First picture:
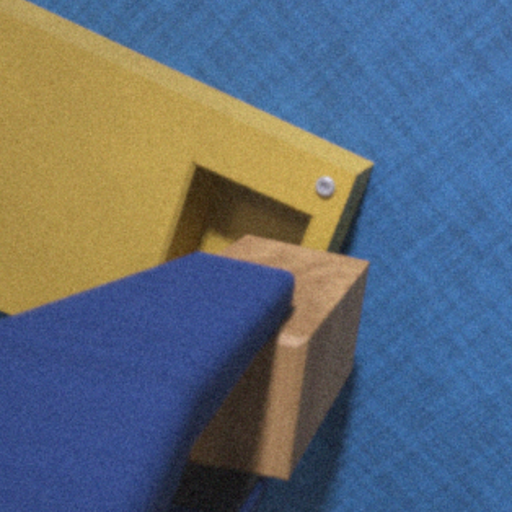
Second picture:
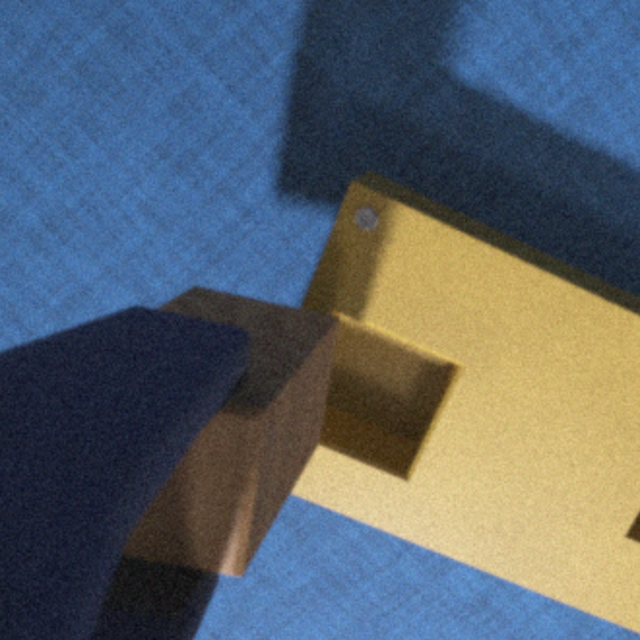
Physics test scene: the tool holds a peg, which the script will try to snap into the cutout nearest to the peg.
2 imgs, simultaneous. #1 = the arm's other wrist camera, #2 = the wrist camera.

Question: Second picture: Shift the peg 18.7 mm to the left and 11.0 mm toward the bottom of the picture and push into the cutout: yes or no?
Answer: No. That move goes the wrong way. Roll the peg 12.4° clockwise, as seen from its back end. Move the peg 18.7 mm to the right and 11.0 mm toward the bottom of the picture. Then slide it straight in.
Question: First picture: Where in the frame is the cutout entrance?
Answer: (233, 245)
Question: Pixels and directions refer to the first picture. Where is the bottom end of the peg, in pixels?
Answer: (303, 302)
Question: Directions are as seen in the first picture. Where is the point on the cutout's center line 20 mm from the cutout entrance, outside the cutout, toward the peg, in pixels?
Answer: (195, 269)
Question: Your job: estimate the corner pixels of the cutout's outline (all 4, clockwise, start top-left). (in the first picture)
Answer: (193, 166), (310, 218), (271, 318), (159, 272)
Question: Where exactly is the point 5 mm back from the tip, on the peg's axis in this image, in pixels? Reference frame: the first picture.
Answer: (296, 309)
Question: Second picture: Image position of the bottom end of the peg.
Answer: (260, 365)
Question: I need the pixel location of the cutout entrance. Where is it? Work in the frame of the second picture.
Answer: (370, 396)
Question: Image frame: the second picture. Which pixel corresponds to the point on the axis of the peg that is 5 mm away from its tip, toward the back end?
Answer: (252, 374)
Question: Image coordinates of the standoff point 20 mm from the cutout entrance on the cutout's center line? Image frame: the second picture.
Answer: (351, 435)
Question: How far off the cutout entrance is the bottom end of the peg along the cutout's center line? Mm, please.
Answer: 10.7 mm
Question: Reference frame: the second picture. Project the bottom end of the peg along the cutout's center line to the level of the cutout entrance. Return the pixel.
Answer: (276, 348)
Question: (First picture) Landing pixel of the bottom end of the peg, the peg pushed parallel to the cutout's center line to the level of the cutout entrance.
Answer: (316, 288)
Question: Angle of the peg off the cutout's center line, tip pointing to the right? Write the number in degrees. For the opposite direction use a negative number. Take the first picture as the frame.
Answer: 0.0
